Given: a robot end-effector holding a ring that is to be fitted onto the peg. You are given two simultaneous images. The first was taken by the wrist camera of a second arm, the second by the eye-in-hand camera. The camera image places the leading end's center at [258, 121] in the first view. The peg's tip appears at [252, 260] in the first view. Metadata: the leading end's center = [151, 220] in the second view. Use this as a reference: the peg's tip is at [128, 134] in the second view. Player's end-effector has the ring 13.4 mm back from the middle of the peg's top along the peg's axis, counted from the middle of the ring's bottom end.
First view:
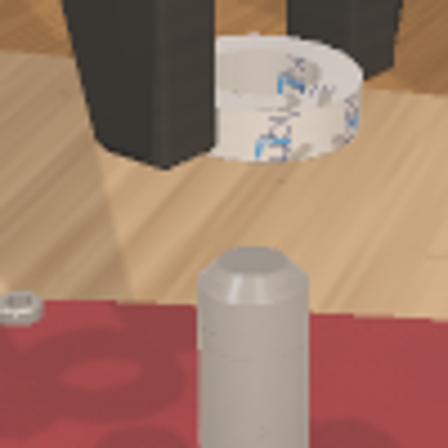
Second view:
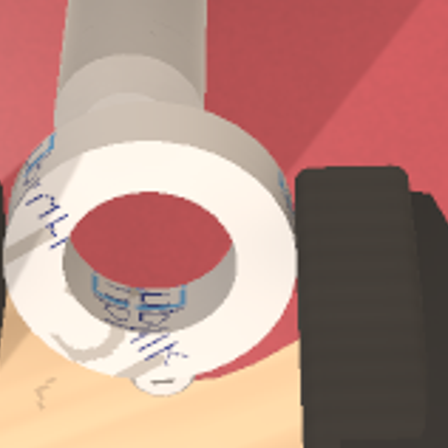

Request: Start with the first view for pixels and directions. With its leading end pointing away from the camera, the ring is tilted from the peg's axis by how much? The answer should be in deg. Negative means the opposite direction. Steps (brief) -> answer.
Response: If it were straight, the ring would be seen about 68° from end-on
It's seen about 66° from end-on
Its back end leans 68 - 66 = 2° towards the camera, so its leading end points away from the camera
Answer: 2
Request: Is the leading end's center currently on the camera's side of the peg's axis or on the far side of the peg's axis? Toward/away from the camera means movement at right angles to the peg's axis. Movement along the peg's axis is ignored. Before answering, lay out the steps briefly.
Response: The first view: leading end at [258, 121], peg at [252, 260]
The second view: leading end at [151, 220], peg at [128, 134]
Let g be the gap along the axis, d the offset away from the first view's camera, and s the offset to the right in the first view
s ≈ 0.7 mm
In the first view it looks 13.0 mm out along the axis: 0.9 g + 0.43 d = 13.0
In the second view it looks 5.6 mm out along the axis: 0.49 g - 0.64 d + 0.6 s = 5.6
Solving: g = 13.4 mm, d = 2.2 mm
Answer: Far side
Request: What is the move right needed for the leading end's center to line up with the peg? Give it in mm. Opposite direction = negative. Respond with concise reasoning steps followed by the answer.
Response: Leading end at [258, 121], peg at [252, 260]
Gap along the axis ≈ 13.4 mm
Pushed straight on, it lands at [260, 251]
Its miss has a component of 7.7 px right
Scale that way ≈ 10.46 px/mm
Offset = 7.7 / 10.46 = 0.7 mm
Answer: -0.7
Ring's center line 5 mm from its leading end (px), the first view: [260, 72]
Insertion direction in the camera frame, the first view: [0.02, 0.93, 0.36]
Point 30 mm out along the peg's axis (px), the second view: [111, 372]
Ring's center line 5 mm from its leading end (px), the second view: [150, 263]
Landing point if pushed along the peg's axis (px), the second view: [157, 123]
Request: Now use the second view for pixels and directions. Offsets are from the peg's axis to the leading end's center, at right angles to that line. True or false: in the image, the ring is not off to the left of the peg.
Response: True
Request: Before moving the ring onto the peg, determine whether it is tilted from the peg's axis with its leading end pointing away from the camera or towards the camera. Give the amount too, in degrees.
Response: 3° towards
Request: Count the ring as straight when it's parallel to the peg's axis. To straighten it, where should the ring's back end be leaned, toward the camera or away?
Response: It should be leaned toward the camera.
